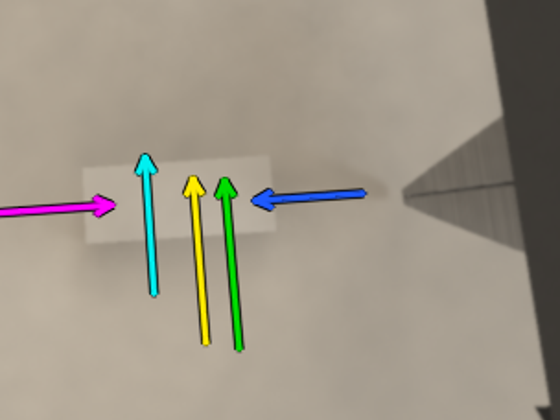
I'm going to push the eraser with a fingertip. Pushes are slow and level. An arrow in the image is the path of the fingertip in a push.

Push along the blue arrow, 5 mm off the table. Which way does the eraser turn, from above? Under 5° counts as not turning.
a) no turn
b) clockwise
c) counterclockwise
a
